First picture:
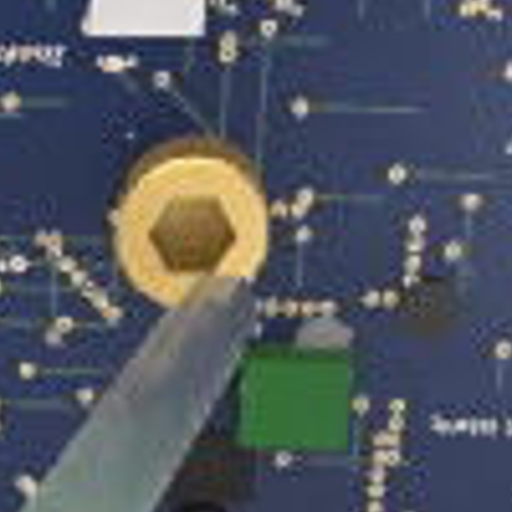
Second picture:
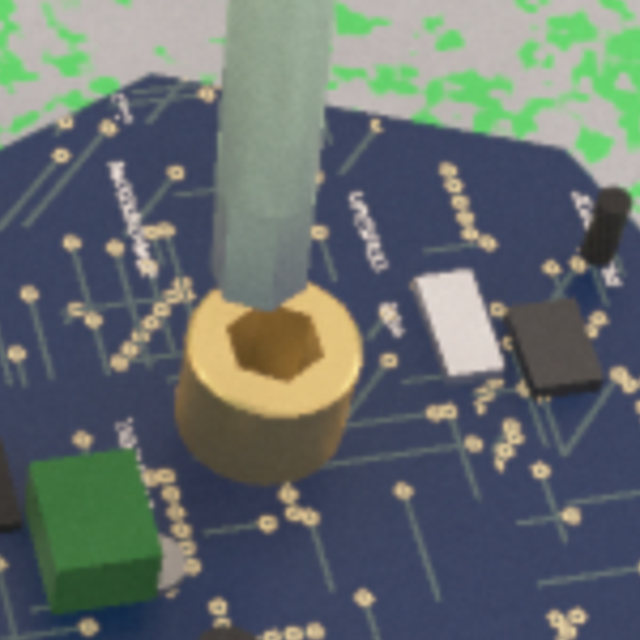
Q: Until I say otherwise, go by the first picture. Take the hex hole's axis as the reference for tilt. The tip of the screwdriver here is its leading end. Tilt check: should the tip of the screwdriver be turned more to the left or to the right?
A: left
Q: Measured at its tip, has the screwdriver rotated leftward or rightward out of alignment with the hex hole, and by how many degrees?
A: Rightward, 11°
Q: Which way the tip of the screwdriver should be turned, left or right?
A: It should be turned to the left.
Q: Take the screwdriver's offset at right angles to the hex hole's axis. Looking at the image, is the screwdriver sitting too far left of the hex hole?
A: No
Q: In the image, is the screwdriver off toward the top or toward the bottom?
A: Bottom
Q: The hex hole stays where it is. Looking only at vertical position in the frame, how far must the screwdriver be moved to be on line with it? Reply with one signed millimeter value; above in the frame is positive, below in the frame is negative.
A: +3.6 mm
